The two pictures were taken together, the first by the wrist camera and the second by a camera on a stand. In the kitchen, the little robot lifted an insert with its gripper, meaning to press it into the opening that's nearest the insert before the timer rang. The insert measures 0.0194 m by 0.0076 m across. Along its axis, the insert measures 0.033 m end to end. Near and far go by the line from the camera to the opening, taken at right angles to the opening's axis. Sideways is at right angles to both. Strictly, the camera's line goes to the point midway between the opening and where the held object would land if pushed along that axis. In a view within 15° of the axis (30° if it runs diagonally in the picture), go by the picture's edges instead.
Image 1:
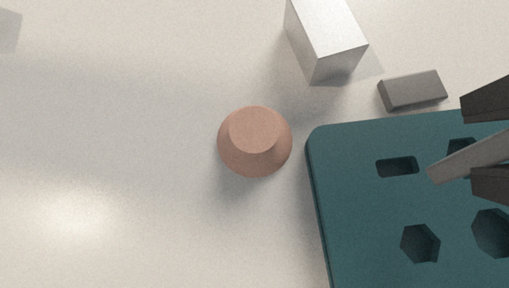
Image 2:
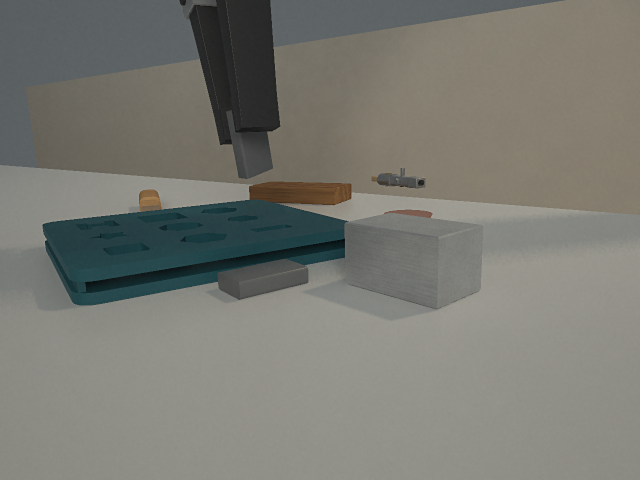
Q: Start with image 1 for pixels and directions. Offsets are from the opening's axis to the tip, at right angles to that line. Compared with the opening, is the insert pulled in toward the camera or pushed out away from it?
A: Pushed out
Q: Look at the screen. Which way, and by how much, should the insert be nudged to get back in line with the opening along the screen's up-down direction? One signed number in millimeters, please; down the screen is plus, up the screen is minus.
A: -8.4 mm
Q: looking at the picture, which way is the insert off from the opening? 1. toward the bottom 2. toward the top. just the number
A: 1
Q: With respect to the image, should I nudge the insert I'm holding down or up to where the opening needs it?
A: up
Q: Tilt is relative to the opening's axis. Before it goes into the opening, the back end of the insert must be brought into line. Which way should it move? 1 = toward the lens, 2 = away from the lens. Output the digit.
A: 1
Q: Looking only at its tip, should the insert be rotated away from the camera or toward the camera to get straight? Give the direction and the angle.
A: Away from the camera, 11.1°
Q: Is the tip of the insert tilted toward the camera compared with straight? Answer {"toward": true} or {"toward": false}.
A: {"toward": true}
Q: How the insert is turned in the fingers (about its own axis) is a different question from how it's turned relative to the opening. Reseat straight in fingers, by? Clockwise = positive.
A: +16.7°
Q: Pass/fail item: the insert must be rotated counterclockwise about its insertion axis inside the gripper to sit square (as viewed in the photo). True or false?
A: False
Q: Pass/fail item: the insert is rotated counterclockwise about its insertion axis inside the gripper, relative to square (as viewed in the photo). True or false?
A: True
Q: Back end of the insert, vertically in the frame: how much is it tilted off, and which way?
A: 3.2°, up
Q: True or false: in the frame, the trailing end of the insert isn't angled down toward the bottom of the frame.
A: True
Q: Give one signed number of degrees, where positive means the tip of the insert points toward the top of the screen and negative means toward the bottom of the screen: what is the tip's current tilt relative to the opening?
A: -3.2
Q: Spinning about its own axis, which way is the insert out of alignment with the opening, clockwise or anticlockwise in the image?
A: It's out anticlockwise.
